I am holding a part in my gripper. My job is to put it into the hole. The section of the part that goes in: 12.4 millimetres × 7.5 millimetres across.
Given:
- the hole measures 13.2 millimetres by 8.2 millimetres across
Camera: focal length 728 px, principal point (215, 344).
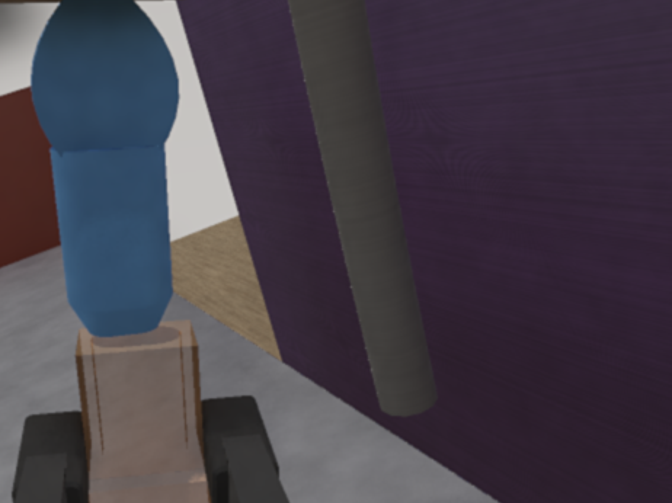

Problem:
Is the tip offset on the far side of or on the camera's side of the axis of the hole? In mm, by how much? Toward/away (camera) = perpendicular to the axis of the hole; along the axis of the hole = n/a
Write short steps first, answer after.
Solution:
Tip at (123, 327), hole at (136, 336)
Gap along the axis ≈ 7.1 mm
Pushed straight in, it lands at (128, 381)
Its miss has a component of 44.2 px towards the camera
Scale that way ≈ 2.59 px/mm
Offset = 44.2 / 2.59 = 17.1 mm
Answer: 17.1 mm to the camera's side
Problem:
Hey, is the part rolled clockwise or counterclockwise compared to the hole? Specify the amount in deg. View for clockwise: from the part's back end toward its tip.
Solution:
7° counterclockwise
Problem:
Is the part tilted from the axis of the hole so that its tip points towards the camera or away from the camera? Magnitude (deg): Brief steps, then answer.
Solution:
If it were straight, the part would be seen about 72° from end-on
It's seen about 68° from end-on
Its back end leans 72 - 68 = 4° towards the camera, so its tip points away from the camera
Answer: 4° away
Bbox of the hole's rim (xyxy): [91, 326, 180, 347]
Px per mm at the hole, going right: 6.9
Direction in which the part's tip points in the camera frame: [0.03, 0.92, 0.40]
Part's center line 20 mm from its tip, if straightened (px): (108, 156)
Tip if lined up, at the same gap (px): (132, 289)
